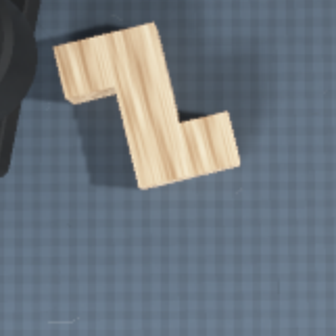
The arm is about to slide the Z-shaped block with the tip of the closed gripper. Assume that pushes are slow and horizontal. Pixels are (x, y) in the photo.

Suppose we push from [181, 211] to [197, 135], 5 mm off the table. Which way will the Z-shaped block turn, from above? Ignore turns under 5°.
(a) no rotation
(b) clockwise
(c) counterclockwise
c

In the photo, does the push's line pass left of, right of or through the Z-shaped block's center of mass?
Right of it

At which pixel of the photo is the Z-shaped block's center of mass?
[149, 107]

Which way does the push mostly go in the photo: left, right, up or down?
up
